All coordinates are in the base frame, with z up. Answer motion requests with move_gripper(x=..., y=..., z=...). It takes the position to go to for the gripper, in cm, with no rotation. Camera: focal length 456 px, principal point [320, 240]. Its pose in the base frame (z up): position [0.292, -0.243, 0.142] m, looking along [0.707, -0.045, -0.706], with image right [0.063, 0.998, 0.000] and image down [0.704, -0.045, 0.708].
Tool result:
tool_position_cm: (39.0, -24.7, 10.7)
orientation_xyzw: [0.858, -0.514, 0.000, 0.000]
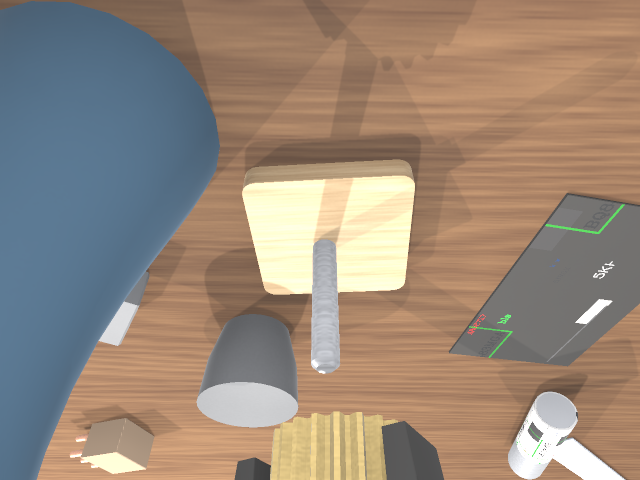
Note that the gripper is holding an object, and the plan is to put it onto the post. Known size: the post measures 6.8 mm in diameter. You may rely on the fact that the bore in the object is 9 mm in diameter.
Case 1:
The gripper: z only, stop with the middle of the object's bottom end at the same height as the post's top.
move_gripper(x=39.0, y=-24.7, z=9.3)
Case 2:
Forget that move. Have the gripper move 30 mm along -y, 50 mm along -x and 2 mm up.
move_gripper(x=34.0, y=-27.7, z=10.9)
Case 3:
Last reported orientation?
[0.858, -0.514, 0.000, 0.000]
